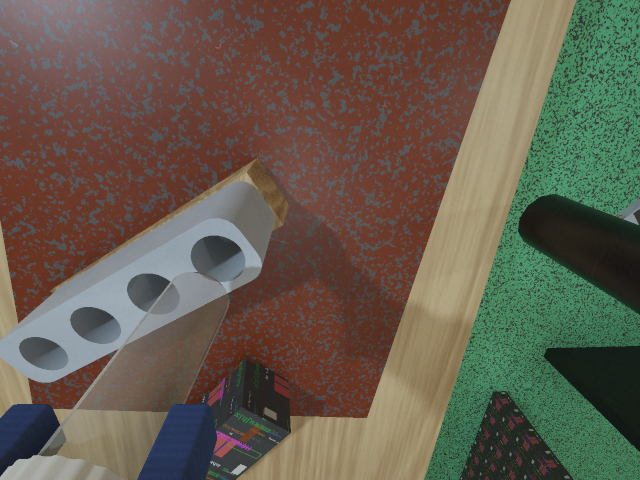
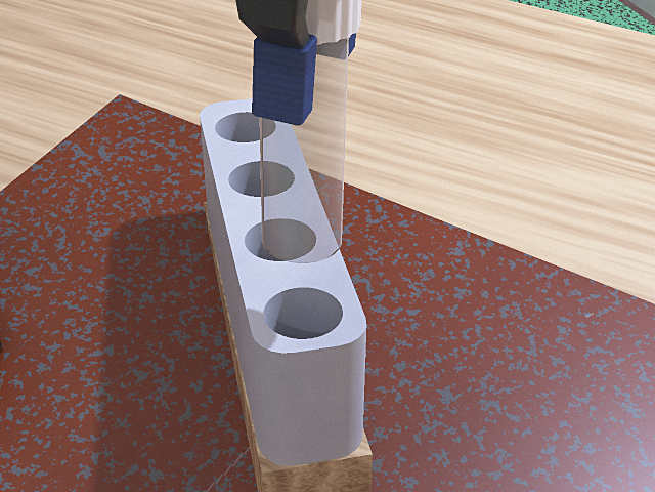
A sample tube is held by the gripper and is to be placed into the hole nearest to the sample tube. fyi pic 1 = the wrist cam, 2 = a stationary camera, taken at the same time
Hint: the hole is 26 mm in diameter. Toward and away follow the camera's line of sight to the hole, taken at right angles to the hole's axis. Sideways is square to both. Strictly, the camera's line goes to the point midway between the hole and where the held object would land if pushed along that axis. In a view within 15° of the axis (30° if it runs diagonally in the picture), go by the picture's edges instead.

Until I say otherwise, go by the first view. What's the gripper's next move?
Swing the sample tube's back end 3° to the right, pivoting on its leading end. Then push it straight in.
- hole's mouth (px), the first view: x=218, y=259
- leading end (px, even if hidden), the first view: x=199, y=296
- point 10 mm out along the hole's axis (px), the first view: x=212, y=271
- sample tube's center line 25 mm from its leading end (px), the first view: x=172, y=341
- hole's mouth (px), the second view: x=303, y=312
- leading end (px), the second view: x=301, y=243
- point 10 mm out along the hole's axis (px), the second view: x=302, y=288
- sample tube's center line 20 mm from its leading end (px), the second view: x=302, y=187
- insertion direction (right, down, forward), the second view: [0.00, 0.80, 0.60]
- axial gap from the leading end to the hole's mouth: 28.2 mm
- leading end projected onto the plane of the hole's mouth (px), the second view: x=303, y=312
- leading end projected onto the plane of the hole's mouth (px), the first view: x=218, y=259

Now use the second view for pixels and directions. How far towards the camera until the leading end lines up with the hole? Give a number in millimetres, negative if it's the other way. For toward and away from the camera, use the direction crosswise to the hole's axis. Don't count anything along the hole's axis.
0.0

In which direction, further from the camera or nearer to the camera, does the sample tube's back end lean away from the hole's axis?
further

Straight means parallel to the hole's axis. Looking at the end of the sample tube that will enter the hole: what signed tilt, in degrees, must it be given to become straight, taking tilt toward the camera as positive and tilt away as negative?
-3°
